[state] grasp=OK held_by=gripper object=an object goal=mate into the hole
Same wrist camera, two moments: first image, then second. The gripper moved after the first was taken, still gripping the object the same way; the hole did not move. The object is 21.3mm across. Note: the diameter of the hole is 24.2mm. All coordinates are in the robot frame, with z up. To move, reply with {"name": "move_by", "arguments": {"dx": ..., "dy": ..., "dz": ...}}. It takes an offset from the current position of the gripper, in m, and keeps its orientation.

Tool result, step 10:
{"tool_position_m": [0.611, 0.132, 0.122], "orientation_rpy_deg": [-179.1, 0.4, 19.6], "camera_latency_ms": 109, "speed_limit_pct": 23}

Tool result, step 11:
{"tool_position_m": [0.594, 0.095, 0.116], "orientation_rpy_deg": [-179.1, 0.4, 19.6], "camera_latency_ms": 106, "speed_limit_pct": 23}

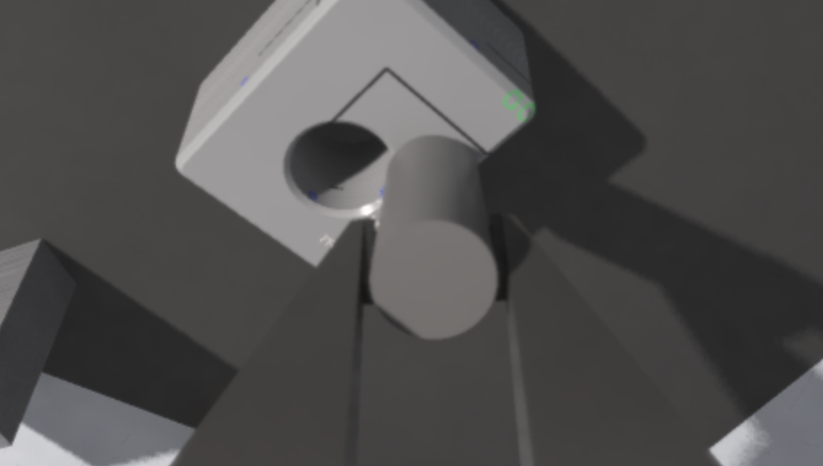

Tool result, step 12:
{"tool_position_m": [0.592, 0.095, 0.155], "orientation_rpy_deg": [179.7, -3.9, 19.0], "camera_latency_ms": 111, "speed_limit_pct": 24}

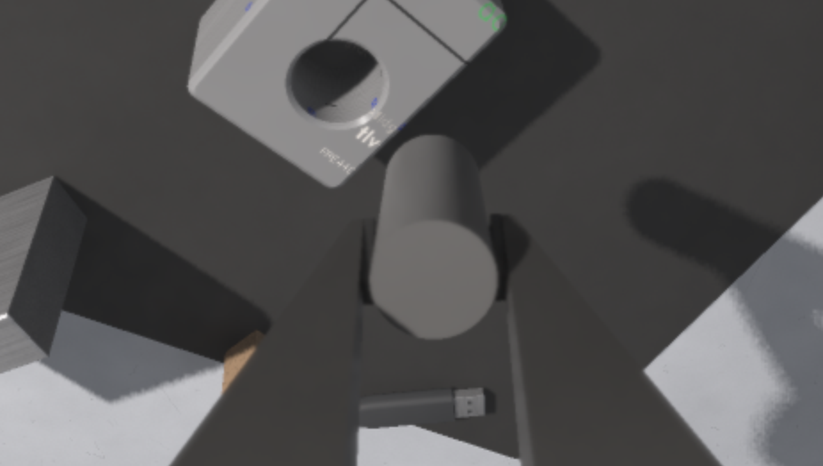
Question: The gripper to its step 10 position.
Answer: {"name": "move_by", "arguments": {"dx": 0.019, "dy": 0.037, "dz": -0.033}}
